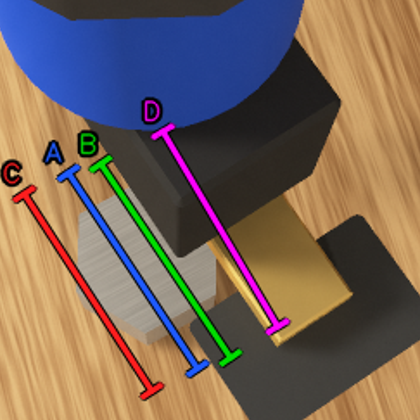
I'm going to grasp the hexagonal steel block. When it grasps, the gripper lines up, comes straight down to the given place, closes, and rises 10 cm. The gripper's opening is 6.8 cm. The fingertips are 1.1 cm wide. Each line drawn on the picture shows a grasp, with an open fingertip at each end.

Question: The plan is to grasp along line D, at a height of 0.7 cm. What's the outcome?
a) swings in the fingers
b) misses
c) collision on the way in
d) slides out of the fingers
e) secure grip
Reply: d
